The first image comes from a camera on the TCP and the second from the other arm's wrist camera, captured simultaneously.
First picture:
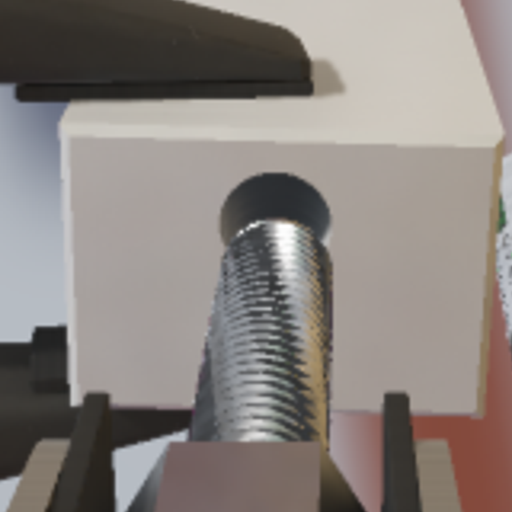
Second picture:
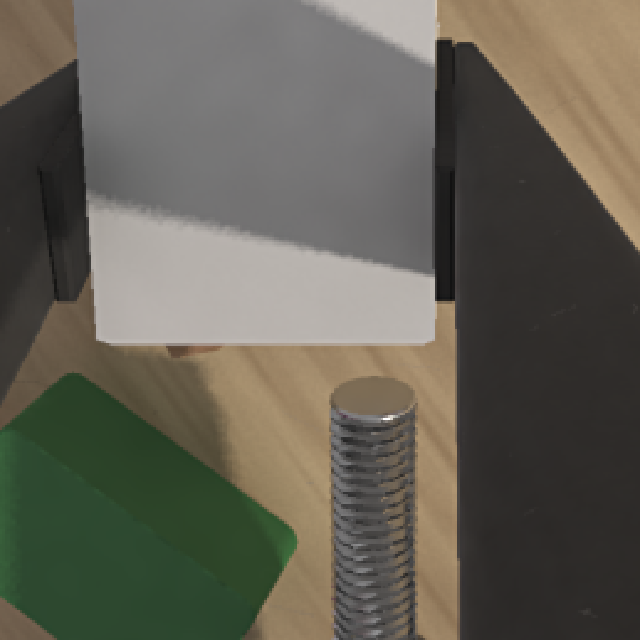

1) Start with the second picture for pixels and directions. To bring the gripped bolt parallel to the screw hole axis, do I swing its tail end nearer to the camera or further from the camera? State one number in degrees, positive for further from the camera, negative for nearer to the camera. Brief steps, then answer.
Leading end at (372, 395)
30 mm back along its center line: (374, 592)
If it were straight, that would be at (375, 591)
The difference has a component of 1.1 px nearer to the camera
At about 4.64 px/mm, that's 1.1 / 4.64 = 0.2 mm
Its tail end leans asin(0.2 / 30) = 0° that way
=> 0
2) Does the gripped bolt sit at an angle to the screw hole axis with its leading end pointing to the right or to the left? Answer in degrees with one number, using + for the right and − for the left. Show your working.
Leading end at (372, 395)
30 mm back along its center line: (374, 592)
If it were straight, that would be at (375, 591)
The difference has a component of 1.4 px to the left
At about 7.2 px/mm, that's 1.4 / 7.2 = 0.2 mm
Its tail end leans asin(0.2 / 30) = 0° that way
=> 0
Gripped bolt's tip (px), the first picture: (276, 268)
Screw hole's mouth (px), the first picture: (275, 225)
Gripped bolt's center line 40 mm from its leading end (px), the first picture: (256, 469)
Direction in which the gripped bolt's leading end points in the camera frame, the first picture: [0.01, -0.37, 0.93]
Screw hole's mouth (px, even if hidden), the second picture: (347, 260)
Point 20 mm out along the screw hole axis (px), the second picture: (350, 400)
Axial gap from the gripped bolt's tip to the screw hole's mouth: 19.6 mm
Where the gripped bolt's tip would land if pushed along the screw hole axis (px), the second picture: (370, 258)
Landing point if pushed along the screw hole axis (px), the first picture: (282, 201)
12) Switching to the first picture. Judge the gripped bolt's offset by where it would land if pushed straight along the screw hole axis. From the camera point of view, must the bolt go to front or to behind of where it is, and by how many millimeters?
To behind, 3.0 mm
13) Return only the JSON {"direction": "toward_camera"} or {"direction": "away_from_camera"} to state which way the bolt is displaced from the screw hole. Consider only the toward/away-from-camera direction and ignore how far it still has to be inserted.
{"direction": "toward_camera"}
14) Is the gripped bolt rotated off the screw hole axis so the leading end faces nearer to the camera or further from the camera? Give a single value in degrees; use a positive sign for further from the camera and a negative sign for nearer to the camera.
0
